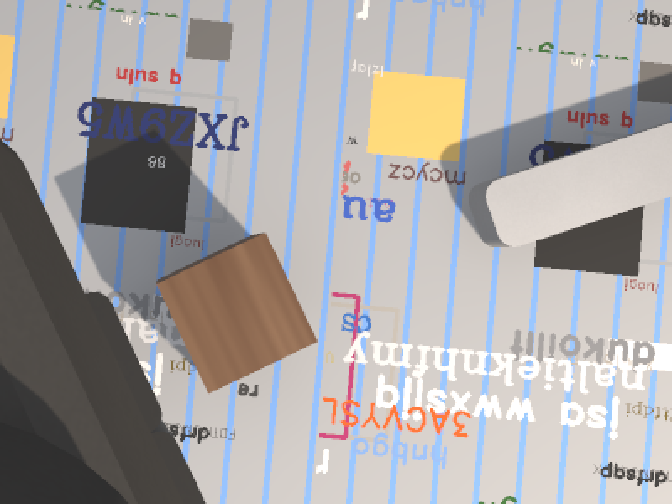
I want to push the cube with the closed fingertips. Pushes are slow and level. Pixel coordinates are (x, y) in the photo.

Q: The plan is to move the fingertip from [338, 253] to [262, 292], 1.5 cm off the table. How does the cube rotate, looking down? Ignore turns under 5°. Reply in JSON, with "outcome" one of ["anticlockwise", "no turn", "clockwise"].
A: {"outcome": "no turn"}
